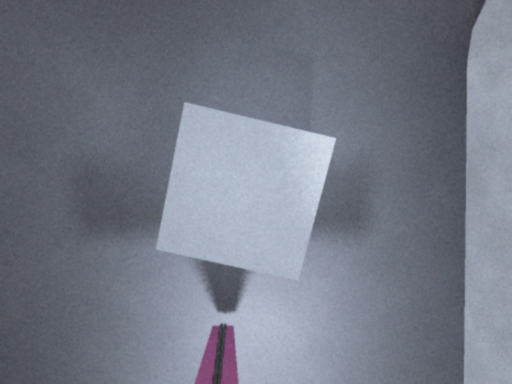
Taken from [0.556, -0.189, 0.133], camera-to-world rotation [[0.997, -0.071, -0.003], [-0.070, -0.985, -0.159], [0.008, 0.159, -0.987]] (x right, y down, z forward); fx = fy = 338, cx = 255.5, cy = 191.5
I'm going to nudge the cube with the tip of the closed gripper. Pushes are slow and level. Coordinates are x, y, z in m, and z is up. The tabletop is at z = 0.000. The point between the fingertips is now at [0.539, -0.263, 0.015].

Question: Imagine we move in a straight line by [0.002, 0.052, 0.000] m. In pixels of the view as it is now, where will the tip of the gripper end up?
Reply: [216, 203]

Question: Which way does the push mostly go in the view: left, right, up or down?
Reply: up

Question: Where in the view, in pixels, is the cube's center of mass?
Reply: [245, 184]

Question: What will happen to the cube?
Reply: It slides, and turns clockwise by about 20° (seen from above).
